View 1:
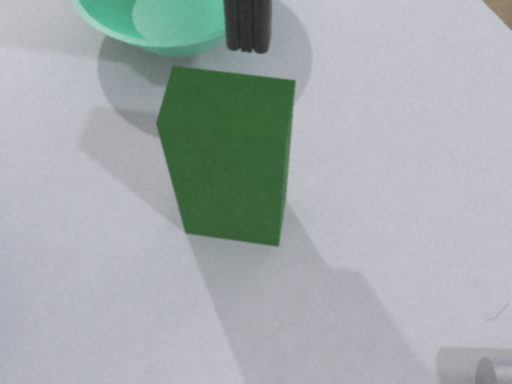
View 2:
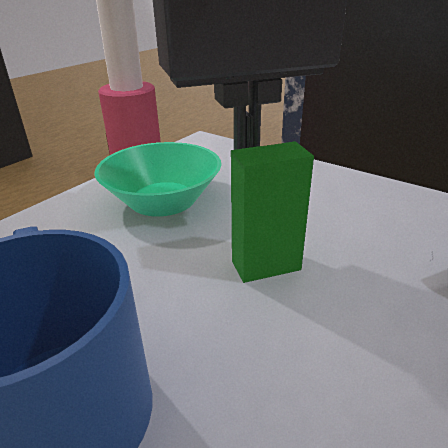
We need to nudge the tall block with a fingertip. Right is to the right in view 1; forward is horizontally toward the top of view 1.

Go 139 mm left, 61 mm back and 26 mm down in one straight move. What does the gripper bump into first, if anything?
The mug
